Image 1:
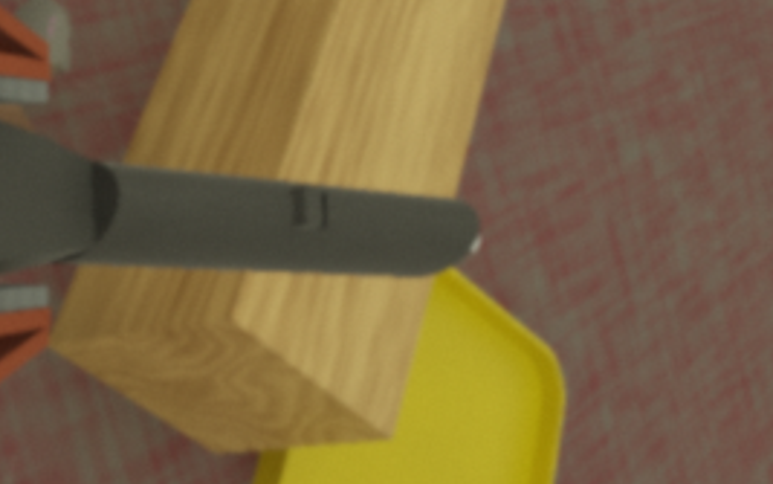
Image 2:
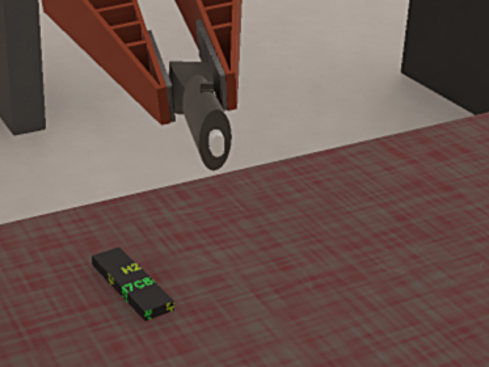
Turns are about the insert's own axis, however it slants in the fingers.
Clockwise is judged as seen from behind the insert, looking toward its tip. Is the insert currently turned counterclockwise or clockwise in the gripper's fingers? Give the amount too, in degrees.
Counterclockwise, 13 degrees
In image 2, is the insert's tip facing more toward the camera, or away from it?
Toward
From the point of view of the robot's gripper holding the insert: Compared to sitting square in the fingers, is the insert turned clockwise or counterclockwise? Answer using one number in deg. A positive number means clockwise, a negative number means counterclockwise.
-13
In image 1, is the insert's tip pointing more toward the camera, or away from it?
Away
